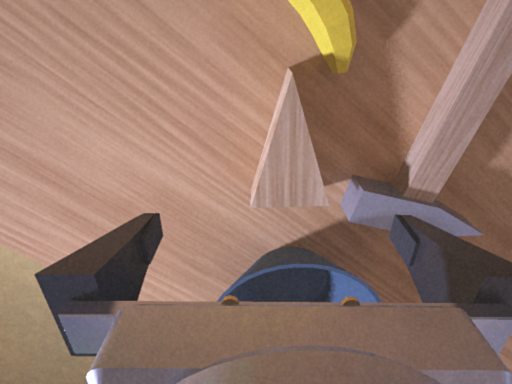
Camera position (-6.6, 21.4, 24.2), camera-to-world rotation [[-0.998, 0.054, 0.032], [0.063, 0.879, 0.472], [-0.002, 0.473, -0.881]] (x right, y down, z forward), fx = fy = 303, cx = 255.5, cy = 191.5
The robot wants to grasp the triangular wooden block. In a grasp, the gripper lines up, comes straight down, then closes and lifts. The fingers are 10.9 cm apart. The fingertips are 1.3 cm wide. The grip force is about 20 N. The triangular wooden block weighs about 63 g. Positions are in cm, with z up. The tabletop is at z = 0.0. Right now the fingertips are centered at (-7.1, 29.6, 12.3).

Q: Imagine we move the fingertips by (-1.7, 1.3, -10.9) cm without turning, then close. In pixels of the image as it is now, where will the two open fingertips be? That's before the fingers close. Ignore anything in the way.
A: (223, 159) and (357, 160)

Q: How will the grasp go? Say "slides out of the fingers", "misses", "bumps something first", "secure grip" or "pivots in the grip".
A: secure grip

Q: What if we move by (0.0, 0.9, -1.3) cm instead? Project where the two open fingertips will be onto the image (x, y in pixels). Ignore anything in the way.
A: (172, 223) and (378, 225)

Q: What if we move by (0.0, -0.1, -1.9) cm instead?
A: (171, 202) and (377, 203)
